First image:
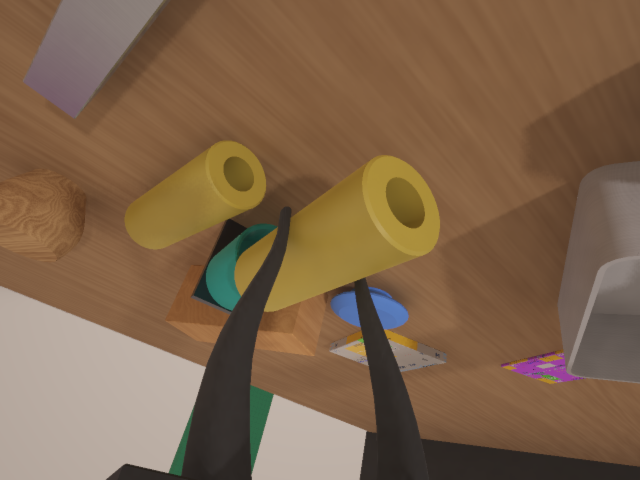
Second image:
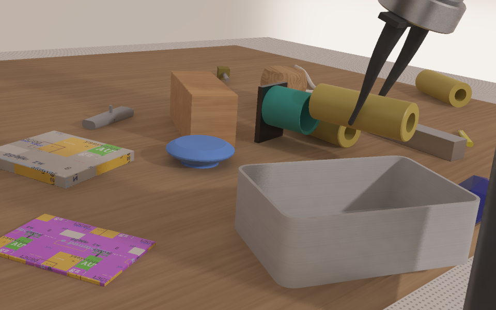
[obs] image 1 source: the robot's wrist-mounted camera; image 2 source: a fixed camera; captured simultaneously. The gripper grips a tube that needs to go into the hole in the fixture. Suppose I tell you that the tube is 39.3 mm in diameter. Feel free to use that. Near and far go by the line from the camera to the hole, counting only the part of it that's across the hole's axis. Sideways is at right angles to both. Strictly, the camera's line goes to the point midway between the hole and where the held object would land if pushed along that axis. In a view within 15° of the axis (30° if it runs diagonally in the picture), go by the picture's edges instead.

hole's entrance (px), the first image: (270, 258)
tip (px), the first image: (266, 277)
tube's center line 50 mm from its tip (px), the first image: (315, 250)
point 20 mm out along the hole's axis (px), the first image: (286, 248)
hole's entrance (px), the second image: (310, 114)
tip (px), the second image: (318, 101)
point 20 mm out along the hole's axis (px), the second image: (326, 118)
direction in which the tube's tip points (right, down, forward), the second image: [-0.78, -0.25, 0.58]
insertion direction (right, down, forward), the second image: [-0.78, -0.25, 0.57]
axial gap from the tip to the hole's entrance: 7.6 mm
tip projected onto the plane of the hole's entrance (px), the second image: (313, 99)
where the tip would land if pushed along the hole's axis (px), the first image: (260, 280)
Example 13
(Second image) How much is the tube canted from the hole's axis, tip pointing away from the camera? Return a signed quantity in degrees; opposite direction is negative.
0
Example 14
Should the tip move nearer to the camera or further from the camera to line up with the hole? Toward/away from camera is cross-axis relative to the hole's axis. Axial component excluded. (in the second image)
further
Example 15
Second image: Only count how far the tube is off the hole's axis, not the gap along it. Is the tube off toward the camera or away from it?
toward
